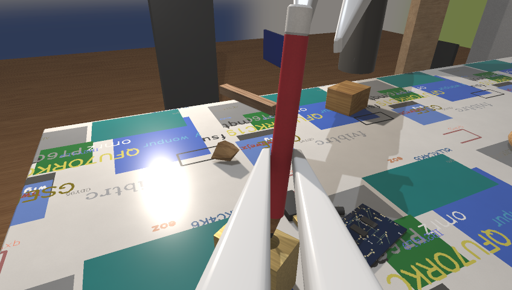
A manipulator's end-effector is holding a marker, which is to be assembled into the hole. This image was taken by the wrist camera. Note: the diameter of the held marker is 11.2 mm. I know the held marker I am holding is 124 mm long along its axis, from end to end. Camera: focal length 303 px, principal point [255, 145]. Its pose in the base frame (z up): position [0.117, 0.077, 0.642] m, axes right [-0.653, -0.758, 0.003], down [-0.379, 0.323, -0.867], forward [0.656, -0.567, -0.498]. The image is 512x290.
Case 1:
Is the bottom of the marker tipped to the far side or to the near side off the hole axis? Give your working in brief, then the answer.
If it were straight, the marker would be seen about 43° from end-on
It's seen about 53° from end-on
Its top leans 53 - 43 = 10° to the far side, so its bottom points to the near side
Answer: Near side
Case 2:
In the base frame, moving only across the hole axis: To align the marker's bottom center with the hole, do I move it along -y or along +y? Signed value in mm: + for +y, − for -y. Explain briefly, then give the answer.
Move right ≈ -0.7 mm, along [-0.70, -0.71, 0.00]
Move to the far side ≈ -0.9 mm, along [0.71, -0.70, 0.00]
y: -0.7 × -0.71 + -0.9 × -0.7 = 1.1 mm
Answer: +1.1
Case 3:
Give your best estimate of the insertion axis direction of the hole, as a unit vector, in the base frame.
[0.00, 0.00, -1.00]
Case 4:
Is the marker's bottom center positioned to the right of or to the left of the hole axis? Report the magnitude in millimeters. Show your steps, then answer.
Bottom at [270, 237], hole at [269, 241]
Gap along the axis ≈ 2.4 mm
Pushed straight in, it lands at [270, 240]
Its miss has a component of 1.3 px right
Scale that way ≈ 1.7 px/mm
Offset = 1.3 / 1.7 = 0.8 mm
Answer: 0.8 mm right
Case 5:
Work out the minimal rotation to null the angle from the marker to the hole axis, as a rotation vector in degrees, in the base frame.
[-10, -4, 0]
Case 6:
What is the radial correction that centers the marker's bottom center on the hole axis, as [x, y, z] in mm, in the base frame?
[-0.1, 1.2, 0.0]
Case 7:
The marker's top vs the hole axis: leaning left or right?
Right
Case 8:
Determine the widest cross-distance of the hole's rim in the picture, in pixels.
20
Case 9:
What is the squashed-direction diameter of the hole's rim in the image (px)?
15
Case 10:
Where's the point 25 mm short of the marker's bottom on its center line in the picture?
[275, 200]
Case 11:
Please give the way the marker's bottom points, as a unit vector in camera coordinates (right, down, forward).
[-0.09, 0.93, 0.35]
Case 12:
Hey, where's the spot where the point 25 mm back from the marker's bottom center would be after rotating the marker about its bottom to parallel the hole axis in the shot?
[272, 204]
